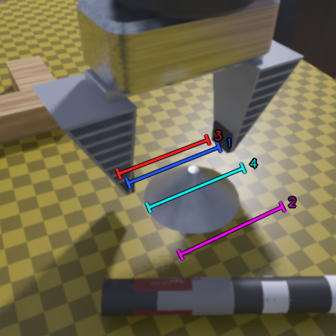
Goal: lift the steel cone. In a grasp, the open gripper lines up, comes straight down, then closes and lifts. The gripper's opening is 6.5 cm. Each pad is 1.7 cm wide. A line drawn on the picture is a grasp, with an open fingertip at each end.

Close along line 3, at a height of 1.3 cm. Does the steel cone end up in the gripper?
No
